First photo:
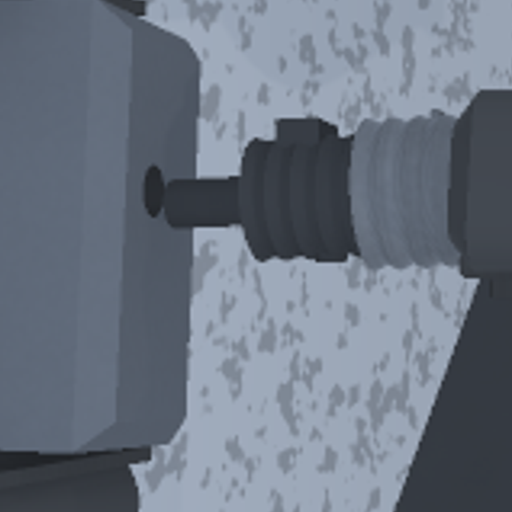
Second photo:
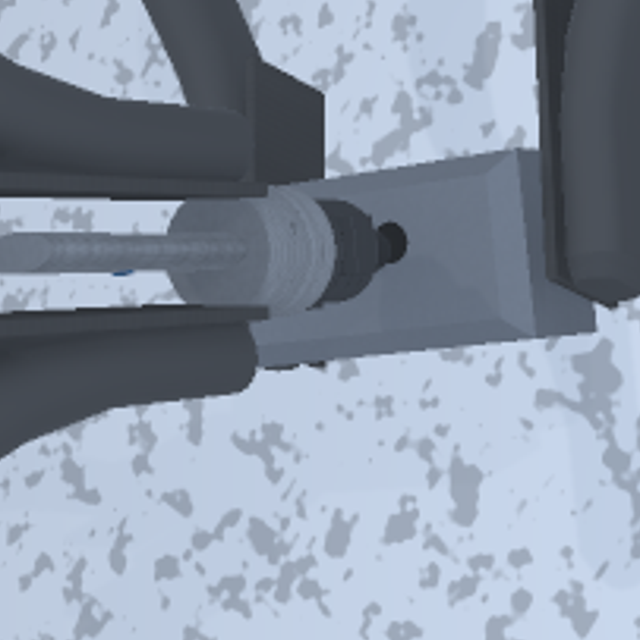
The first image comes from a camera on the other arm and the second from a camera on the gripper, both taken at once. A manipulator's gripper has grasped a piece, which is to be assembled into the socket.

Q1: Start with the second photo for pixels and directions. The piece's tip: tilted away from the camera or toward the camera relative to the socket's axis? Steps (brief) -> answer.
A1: If it were straight, the piece would be seen about 35° from end-on
It's seen about 32° from end-on
Its tail end leans 35 - 32 = 3° toward the camera, so its tip points away from the camera
Answer: away
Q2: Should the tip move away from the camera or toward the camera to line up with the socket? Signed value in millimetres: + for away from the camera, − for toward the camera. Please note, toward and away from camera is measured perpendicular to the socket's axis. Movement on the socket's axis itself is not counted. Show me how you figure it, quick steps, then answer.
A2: The second photo: tip at (374,250), socket at (390,242)
The first photo: tip at (172,204), socket at (153,191)
Let g be the gap along the axis, d the offset away from the second photo's camera, and s the offset downward in the second photo
s ≈ 0.8 mm
In the second photo it looks 1.6 mm out along the axis: 0.57 g + 0.82 d = 1.6
In the first photo it looks 1.5 mm out along the axis: 0.92 g - 0.08 d + 0.38 s = 1.5
Solving: g = 1.4 mm, d = 1.0 mm
Answer: -1.0
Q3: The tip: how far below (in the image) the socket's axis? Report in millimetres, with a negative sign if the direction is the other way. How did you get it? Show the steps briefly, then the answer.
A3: Tip at (374,250), socket at (390,242)
Gap along the axis ≈ 1.4 mm
Pushed straight in, it lands at (382,250)
Its miss has a component of 7.8 px down in the image
Scale that way ≈ 9.38 px/mm
Offset = 7.8 / 9.38 = 0.8 mm
Answer: 0.8
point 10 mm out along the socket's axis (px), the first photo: (266,192)
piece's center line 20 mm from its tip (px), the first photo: (401,193)
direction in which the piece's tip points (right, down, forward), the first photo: [-0.98, 0.04, 0.20]
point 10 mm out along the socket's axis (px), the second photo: (333,242)
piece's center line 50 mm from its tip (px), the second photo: (44,253)
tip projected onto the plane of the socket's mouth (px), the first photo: (156,204)
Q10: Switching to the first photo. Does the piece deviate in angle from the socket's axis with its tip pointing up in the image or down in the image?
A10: down
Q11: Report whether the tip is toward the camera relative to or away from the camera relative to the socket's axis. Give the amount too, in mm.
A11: away, 0.6 mm
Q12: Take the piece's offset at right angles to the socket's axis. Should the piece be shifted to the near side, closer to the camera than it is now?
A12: Yes
